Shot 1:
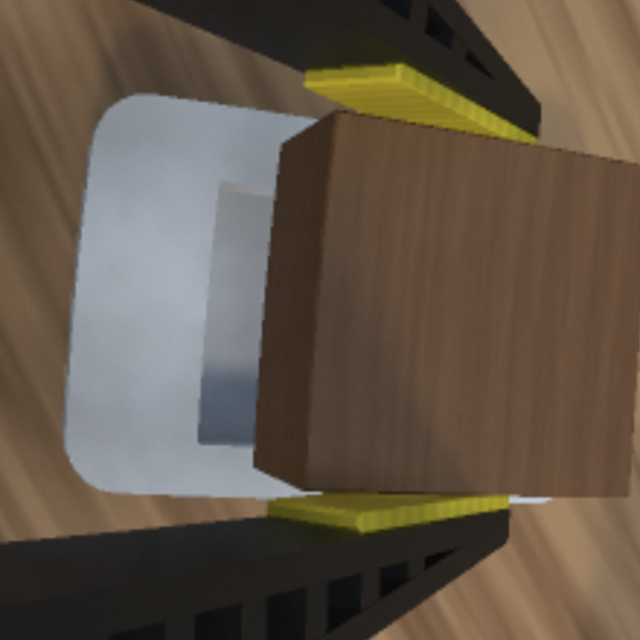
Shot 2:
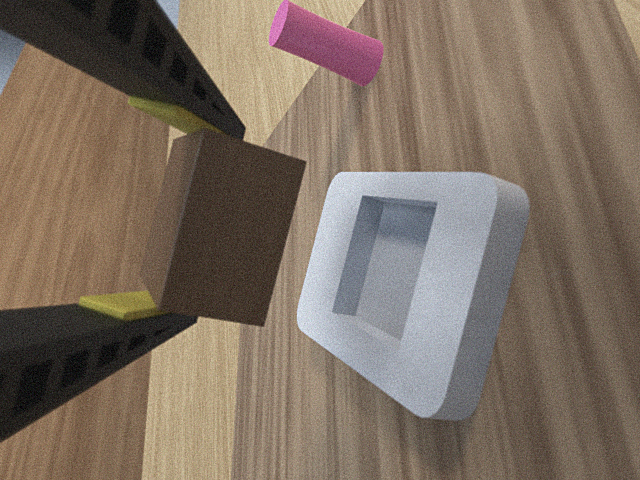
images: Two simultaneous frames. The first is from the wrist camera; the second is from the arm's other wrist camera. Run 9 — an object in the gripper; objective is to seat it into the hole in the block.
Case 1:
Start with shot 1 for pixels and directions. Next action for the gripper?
It's lined up and straight, so guide it straight in.
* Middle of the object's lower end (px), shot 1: (411, 318)
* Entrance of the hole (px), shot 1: (328, 322)
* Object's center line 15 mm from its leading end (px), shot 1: (452, 317)
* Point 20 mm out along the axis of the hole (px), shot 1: (364, 321)
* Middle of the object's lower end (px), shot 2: (259, 235)
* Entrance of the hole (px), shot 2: (378, 263)
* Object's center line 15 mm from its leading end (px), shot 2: (209, 222)
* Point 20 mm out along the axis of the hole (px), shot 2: (324, 250)
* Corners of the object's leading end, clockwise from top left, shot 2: (255, 163), (307, 161), (264, 327), (222, 291)
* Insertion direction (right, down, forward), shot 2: [0.88, 0.21, 0.43]
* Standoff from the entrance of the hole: 42 mm
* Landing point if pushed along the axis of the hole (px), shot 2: (378, 263)
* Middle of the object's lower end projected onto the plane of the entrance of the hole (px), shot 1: (328, 322)
